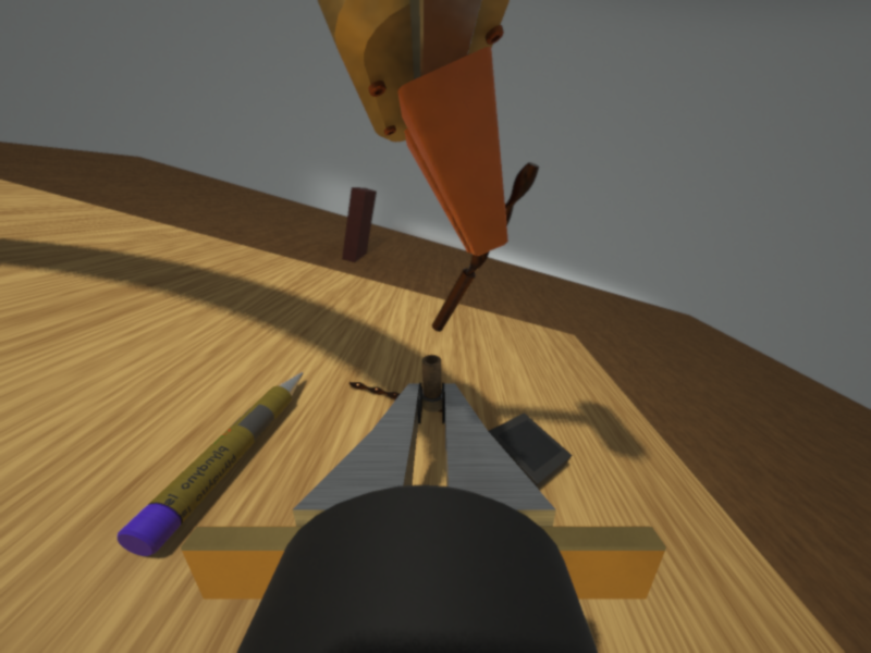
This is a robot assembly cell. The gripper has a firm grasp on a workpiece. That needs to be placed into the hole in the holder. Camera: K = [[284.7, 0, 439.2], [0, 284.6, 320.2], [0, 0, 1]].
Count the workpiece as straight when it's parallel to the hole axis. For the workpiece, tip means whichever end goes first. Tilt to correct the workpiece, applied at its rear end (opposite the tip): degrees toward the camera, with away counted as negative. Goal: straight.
-16°
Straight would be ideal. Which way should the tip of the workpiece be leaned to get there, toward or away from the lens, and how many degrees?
Toward the lens, 16°
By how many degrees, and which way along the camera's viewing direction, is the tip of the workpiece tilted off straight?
16° away from the camera
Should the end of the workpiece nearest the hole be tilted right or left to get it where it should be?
right
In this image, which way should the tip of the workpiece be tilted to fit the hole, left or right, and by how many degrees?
Right, 22 degrees
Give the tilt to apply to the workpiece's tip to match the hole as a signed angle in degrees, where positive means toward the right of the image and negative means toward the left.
+22°
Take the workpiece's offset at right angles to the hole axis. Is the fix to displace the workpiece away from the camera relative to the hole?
No
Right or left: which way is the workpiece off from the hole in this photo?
It's off to the right.
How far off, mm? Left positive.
-2.8 mm
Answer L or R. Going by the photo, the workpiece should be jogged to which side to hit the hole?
L
